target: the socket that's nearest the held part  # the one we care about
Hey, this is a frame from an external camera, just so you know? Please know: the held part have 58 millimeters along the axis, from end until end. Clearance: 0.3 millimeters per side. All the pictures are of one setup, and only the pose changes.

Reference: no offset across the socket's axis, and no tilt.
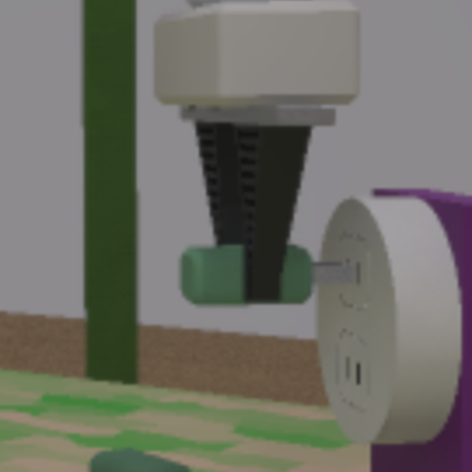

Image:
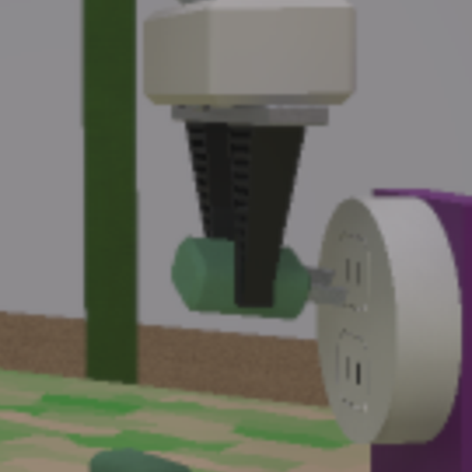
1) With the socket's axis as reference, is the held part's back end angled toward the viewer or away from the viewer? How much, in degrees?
Toward, 9°
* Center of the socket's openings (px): [353, 271]
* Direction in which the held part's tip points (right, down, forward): [0.95, 0.09, 0.30]

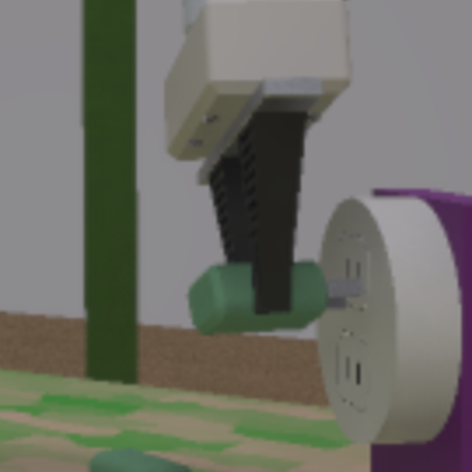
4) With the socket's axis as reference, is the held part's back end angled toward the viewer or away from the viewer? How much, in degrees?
Toward, 11°
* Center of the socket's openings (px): [353, 271]
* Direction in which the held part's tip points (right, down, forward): [0.94, -0.03, 0.34]

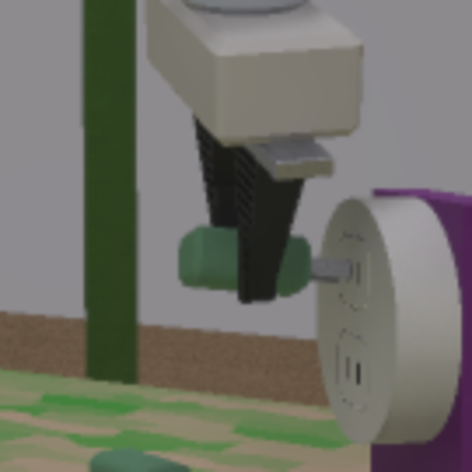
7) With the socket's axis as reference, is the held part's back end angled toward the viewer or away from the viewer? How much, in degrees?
Toward, 1°
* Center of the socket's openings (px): [353, 271]
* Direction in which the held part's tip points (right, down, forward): [0.98, 0.10, 0.17]

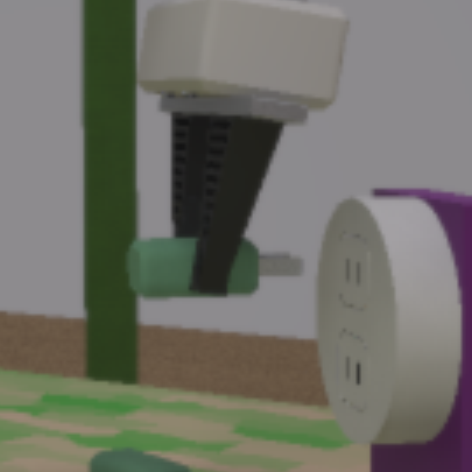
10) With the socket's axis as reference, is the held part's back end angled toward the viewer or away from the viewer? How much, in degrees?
0°
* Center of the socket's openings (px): [353, 271]
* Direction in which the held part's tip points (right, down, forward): [0.99, -0.02, 0.16]
